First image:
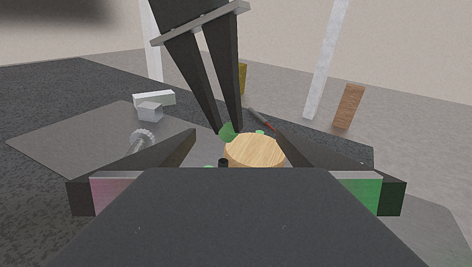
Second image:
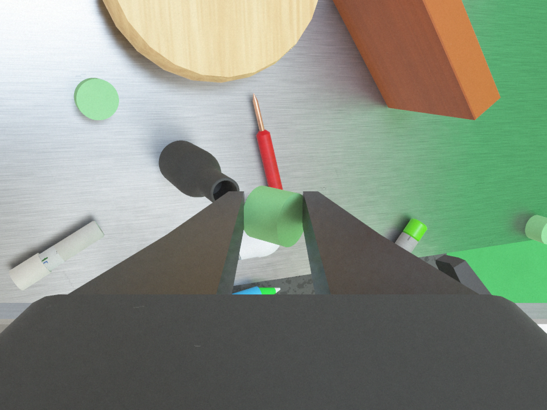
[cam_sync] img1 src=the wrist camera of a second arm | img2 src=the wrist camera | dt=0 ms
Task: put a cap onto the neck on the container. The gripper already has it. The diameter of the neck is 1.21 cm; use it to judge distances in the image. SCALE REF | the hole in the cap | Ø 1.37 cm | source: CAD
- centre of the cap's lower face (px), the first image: (225, 136)
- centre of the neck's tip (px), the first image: (223, 160)
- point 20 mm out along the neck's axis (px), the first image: (224, 146)
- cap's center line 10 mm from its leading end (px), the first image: (230, 130)
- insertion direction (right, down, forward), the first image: [-0.08, 0.85, 0.52]
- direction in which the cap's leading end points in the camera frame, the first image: [-0.52, 0.57, 0.64]
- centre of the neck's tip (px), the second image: (225, 192)
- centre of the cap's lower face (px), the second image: (257, 211)
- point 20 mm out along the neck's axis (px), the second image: (243, 205)
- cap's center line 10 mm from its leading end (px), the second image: (282, 217)
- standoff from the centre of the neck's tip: 33.5 mm
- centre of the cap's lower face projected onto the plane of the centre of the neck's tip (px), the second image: (225, 189)
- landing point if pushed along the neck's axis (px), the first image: (223, 160)

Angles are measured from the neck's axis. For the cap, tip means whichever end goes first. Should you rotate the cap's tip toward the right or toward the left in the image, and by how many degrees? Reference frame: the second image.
Toward the right, 30.9°

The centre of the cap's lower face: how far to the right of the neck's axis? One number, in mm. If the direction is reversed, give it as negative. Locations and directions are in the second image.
0.0

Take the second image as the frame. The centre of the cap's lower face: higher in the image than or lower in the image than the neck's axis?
higher
